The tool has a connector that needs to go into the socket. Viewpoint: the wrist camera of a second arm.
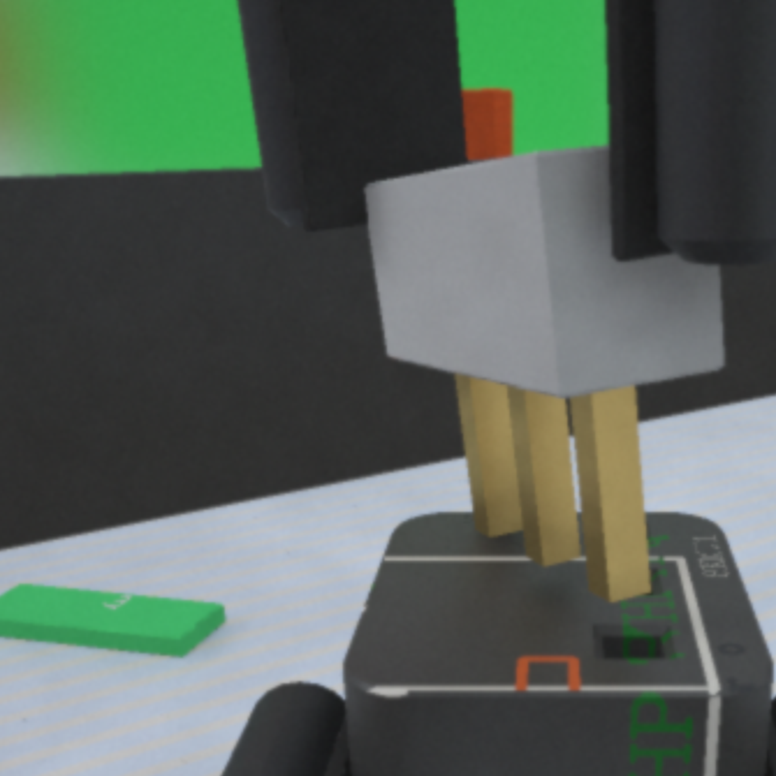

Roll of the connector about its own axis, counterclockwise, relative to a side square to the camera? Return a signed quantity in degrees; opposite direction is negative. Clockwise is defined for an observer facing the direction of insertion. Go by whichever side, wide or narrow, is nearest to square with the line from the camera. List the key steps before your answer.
Across its bottom, its midline runs from (534, 561) to (571, 553)
Square to the camera, that would run from (533, 559) to (573, 555)
So it's rolled about 24° counterclockwise
Answer: 24

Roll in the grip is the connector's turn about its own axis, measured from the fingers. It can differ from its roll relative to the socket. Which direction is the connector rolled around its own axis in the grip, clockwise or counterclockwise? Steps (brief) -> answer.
Across its bottom, its midline runs from (534, 561) to (571, 553)
Square in the fingers, that would run from (537, 562) to (568, 552)
So it's rolled about 14° clockwise
Answer: clockwise

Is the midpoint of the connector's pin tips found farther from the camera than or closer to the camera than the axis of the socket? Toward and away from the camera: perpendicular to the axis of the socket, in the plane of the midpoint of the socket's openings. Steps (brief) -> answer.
Bottom at (553, 557), socket at (625, 581)
Gap along the axis ≈ 1.8 mm
Pushed straight in, it lands at (553, 576)
Its miss has a component of 4.1 px farther from the camera
Scale that way ≈ 4.38 px/mm
Offset = 4.1 / 4.38 = 0.9 mm
Answer: farther

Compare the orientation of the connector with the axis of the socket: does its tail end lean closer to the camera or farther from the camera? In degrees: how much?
farther, 4°

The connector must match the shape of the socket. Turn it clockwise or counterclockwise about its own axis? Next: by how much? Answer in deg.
clockwise, 26°

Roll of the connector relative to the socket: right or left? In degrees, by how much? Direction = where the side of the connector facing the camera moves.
right, 26°
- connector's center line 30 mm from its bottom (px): (514, 193)
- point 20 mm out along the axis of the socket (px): (631, 350)
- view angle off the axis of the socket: 67°
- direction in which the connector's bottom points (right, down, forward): [0.10, 0.93, 0.35]
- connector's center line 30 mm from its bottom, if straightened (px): (552, 192)
